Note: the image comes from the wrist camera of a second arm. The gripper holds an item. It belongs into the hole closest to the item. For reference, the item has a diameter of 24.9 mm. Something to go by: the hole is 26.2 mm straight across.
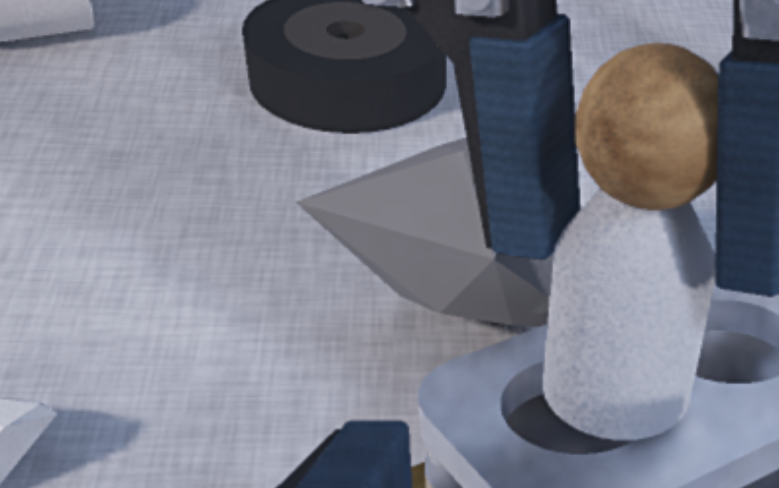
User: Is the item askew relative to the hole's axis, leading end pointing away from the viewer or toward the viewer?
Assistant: away

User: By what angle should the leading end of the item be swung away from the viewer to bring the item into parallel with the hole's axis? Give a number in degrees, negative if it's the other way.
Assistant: -4

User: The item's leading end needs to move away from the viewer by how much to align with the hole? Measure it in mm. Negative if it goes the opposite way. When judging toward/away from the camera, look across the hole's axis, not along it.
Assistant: -2.1

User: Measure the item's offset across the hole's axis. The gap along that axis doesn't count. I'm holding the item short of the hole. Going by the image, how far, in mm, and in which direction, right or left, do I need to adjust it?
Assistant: 6.3 mm, left

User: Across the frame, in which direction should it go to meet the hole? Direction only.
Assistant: left

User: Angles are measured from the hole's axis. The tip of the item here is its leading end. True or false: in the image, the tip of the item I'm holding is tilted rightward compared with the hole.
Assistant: False

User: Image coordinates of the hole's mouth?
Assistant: (578, 403)

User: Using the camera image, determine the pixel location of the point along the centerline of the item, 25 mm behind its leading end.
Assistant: (634, 269)

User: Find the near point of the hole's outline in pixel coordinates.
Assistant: (575, 454)

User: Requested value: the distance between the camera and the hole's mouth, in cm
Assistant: 19.2 cm

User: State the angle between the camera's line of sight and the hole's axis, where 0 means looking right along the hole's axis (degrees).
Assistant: 51

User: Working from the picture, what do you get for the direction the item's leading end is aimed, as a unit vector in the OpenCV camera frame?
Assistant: [-0.10, 0.71, 0.70]

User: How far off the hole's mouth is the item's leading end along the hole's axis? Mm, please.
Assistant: 1.3 mm

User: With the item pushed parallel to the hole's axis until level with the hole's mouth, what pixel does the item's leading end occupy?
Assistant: (615, 396)

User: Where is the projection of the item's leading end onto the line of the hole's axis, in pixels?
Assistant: (578, 396)

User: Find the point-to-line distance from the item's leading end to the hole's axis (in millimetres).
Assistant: 6.6
